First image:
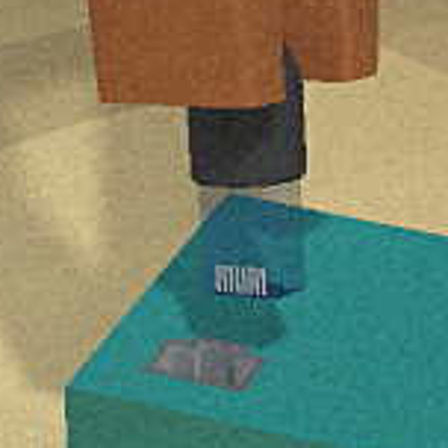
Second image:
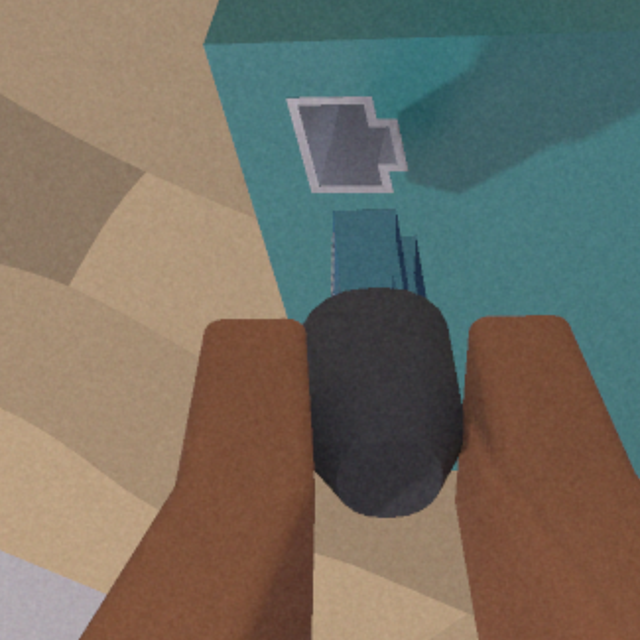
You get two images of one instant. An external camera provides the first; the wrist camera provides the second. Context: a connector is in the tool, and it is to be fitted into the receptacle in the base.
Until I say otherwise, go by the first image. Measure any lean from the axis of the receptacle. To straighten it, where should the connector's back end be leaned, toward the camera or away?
It should be leaned toward the camera.
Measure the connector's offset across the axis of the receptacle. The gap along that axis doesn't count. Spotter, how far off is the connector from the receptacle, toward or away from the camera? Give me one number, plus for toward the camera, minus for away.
-1 mm
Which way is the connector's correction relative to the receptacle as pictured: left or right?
Left
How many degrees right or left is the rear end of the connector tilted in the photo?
4° left.
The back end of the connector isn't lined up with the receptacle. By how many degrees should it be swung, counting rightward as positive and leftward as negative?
+4°
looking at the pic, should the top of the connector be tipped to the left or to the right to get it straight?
right
